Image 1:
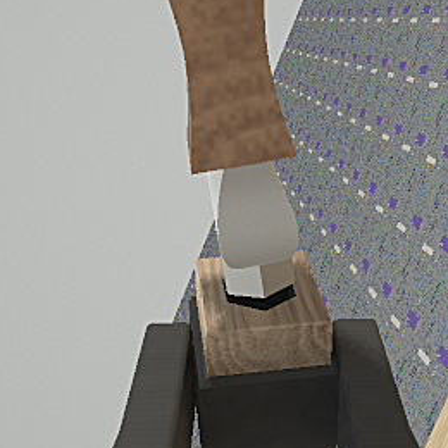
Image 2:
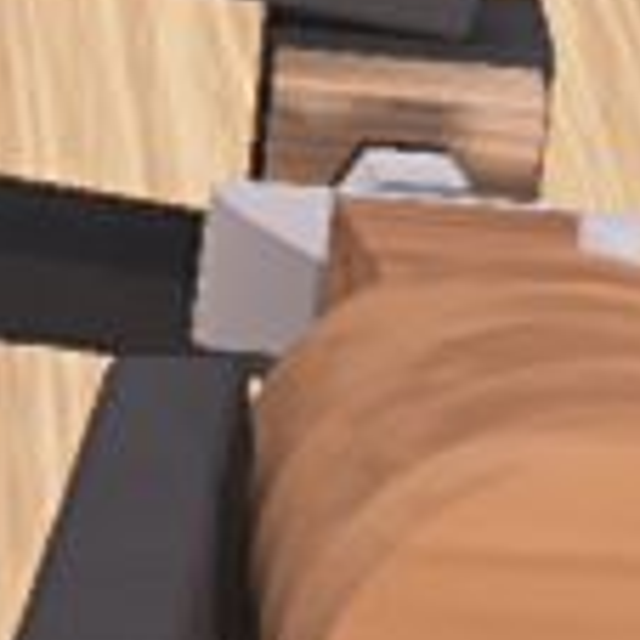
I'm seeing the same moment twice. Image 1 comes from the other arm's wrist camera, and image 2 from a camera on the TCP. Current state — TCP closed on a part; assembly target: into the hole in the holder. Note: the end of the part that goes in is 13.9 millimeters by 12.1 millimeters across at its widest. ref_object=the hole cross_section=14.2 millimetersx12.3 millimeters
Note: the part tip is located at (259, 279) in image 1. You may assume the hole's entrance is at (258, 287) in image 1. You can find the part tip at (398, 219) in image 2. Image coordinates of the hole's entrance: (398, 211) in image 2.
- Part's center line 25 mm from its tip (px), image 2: (444, 310)
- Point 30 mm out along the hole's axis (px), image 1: (258, 133)
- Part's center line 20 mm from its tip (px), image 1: (243, 176)
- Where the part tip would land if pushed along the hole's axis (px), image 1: (259, 287)

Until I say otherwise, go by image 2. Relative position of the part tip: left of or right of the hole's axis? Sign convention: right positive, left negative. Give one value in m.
0.0000

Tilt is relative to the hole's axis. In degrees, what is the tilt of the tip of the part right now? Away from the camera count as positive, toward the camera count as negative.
+6°
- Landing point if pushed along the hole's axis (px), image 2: (398, 212)
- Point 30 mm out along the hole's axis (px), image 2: (407, 365)
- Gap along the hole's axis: 0.0017 m

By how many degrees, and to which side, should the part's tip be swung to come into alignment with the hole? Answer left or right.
7 degrees, right

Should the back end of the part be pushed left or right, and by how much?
Left, 7°

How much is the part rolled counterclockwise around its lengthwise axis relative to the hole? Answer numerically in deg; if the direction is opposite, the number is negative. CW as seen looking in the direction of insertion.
-1
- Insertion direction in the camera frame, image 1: [0.01, 0.91, 0.41]

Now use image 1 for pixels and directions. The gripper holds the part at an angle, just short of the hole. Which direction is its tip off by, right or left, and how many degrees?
Right, 8 degrees

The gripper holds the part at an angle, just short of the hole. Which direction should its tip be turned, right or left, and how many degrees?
Left, 8 degrees
